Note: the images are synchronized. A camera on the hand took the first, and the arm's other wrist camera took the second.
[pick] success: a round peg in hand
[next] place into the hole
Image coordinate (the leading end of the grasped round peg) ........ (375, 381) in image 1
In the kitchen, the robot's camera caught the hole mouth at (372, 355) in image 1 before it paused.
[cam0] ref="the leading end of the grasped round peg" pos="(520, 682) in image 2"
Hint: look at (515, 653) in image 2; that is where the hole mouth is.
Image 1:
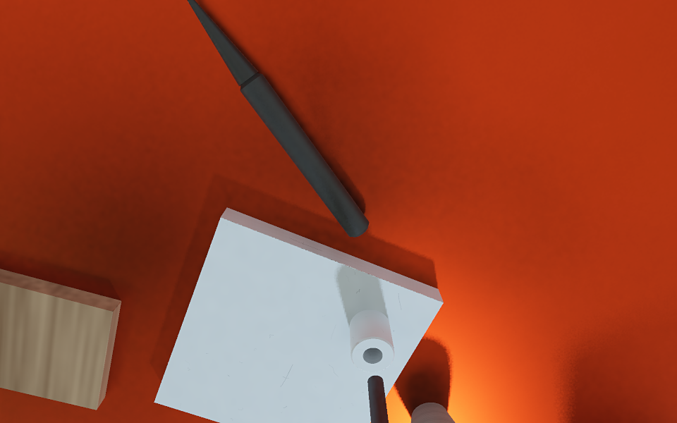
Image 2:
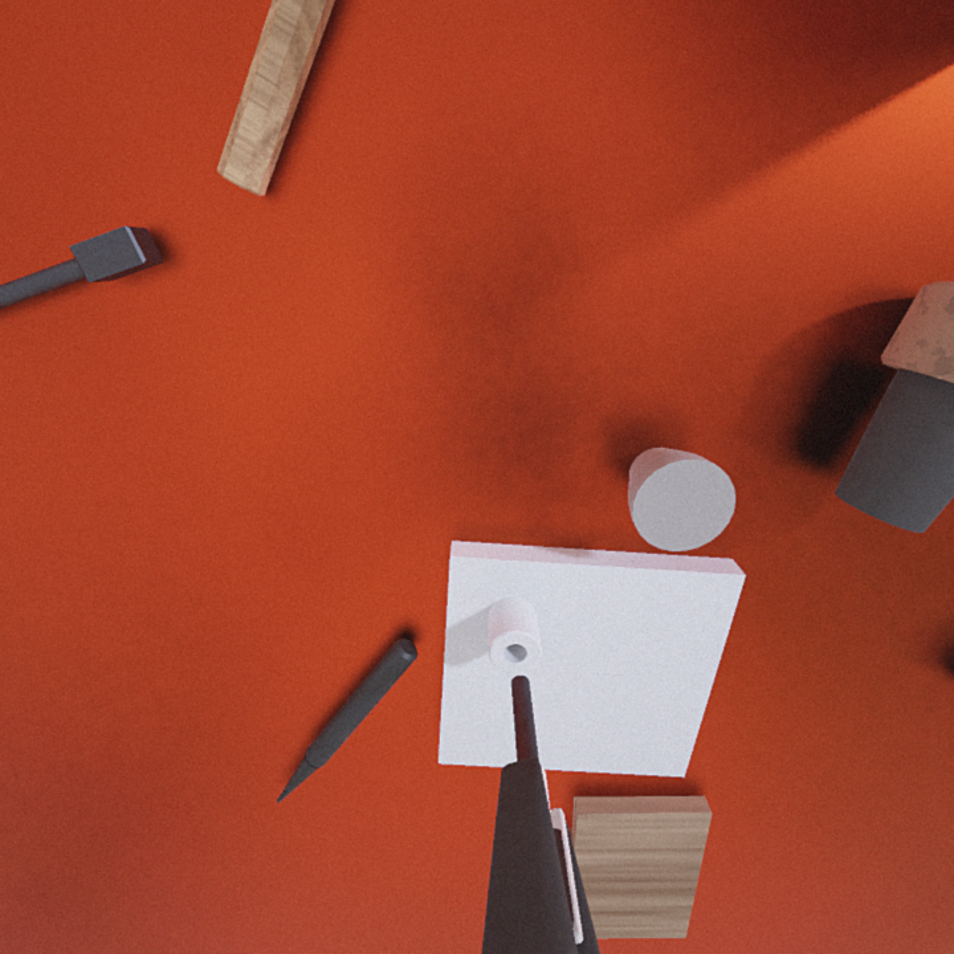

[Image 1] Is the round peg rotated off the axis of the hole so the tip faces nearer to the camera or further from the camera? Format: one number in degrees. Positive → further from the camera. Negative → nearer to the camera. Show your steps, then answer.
If it were straight, the round peg would be seen about 43° from end-on
It's seen about 43° from end-on
Its tail end leans 43 - 43 = 0°
=> 0

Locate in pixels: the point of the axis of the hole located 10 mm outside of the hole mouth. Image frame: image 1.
(375, 381)

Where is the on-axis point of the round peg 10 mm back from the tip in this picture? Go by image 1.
(378, 412)

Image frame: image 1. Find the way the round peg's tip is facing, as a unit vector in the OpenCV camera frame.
[0.00, -0.38, 0.93]

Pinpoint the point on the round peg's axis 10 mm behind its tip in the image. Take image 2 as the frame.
(523, 719)

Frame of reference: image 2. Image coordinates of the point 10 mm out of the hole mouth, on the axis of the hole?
(518, 685)

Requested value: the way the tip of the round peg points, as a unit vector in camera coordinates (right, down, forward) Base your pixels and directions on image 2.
[0.00, -0.38, 0.93]

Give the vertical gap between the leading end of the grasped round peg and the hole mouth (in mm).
9.2

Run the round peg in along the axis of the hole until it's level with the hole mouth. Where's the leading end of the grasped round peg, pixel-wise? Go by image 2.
(517, 652)

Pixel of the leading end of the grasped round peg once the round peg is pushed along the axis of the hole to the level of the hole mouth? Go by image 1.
(372, 357)
